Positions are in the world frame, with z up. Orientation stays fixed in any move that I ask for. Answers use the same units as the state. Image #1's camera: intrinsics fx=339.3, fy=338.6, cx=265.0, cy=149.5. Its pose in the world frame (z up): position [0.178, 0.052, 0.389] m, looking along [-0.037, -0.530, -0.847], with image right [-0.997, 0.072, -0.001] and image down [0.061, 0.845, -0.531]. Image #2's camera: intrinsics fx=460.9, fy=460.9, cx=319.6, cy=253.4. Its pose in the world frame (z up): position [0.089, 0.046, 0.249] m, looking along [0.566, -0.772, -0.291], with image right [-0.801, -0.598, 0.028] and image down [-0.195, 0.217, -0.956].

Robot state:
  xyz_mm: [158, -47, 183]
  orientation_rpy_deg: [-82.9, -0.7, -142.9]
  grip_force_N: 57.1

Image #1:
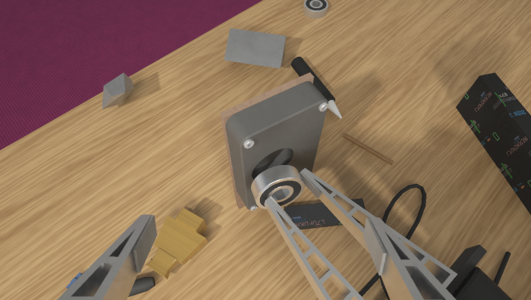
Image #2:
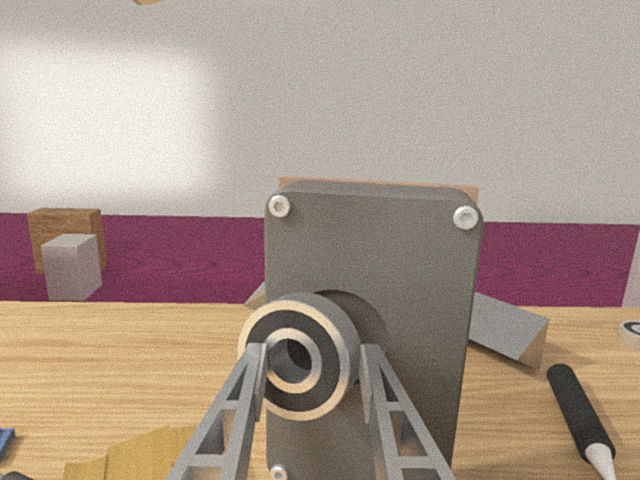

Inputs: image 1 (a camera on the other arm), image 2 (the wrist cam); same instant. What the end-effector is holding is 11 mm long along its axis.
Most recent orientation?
[-82.9, -0.7, -142.9]
